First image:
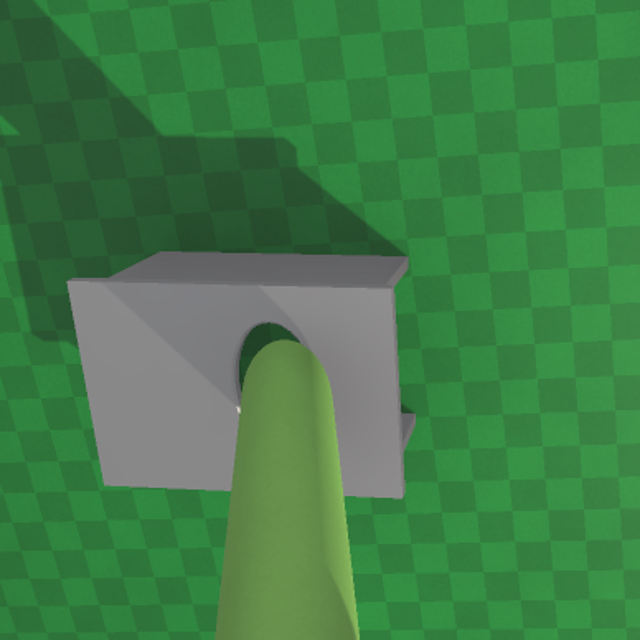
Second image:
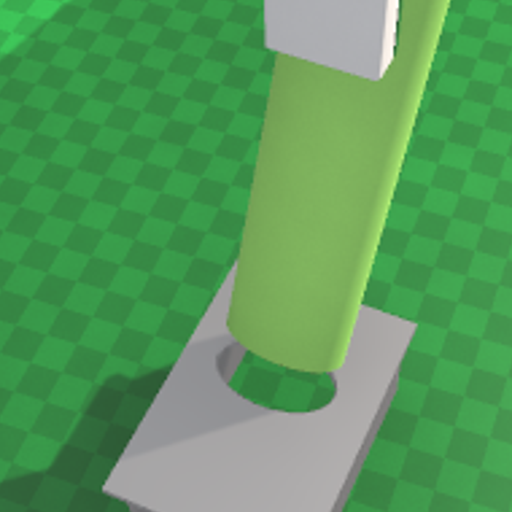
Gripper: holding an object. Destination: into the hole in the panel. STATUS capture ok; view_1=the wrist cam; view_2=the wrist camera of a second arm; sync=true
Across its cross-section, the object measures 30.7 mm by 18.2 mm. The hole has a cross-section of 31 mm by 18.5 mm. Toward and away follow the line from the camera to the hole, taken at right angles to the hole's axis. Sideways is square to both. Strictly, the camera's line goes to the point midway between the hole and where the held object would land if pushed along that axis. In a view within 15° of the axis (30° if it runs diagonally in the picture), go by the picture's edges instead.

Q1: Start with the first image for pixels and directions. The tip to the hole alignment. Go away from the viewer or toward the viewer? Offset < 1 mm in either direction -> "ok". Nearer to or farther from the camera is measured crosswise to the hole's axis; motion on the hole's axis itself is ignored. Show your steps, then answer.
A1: The first image: tip at (288, 402), hole at (274, 388)
The second image: tip at (284, 344), hole at (275, 373)
Let g be the gap along the axis, d the offset away from the first image's camera, and s the offset to the right in the first image
s ≈ 4.1 mm
In the first image it looks 0.4 mm out along the axis: 0.58 g + 0.82 d - 0.02 s = 0.4
In the second image it looks 7.0 mm out along the axis: 0.5 g - 0.81 d + 0.31 s = 7.0
Solving: g = 5.8 mm, d = -3.5 mm
Final answer: away
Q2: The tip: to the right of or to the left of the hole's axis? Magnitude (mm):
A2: 4.1 mm right
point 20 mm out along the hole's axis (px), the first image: (233, 436)
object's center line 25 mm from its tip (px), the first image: (288, 473)
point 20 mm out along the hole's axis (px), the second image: (272, 330)
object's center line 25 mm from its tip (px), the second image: (303, 262)
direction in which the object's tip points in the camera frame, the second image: [-0.19, 0.74, 0.64]
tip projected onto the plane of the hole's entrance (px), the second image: (284, 356)
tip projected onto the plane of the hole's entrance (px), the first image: (298, 389)
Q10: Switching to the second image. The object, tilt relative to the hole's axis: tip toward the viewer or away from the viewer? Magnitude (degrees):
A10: 18° toward
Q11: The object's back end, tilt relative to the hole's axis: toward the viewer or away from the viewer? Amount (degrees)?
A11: 18° away
